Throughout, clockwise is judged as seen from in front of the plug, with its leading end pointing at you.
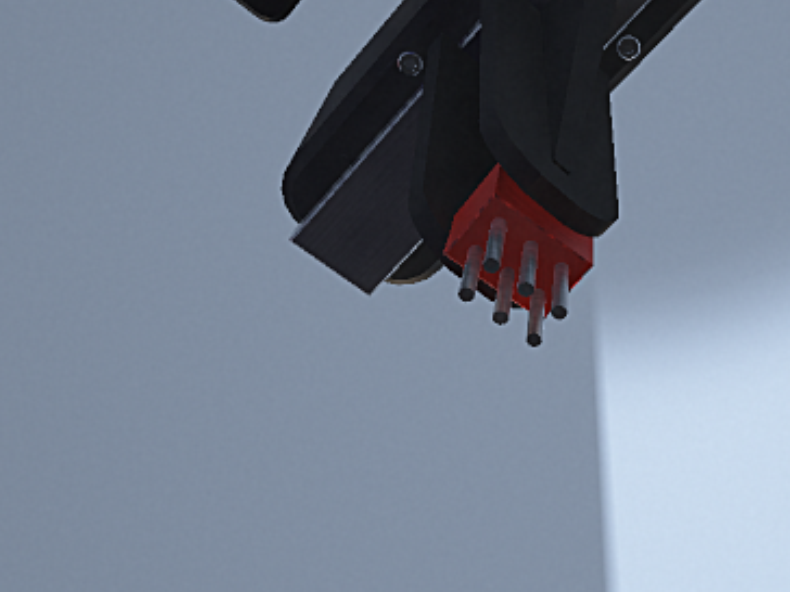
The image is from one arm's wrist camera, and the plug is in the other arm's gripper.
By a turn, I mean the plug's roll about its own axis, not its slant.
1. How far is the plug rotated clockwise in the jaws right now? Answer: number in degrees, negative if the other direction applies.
-4.2
